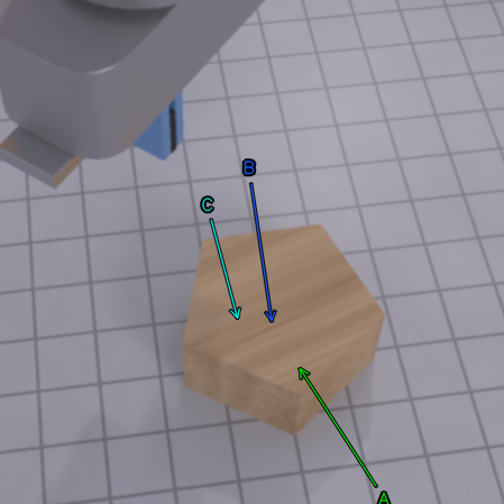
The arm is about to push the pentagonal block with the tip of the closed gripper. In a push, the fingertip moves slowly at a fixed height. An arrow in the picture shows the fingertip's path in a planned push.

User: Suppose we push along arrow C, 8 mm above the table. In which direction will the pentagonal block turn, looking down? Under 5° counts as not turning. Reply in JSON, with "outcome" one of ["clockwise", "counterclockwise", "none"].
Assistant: {"outcome": "counterclockwise"}
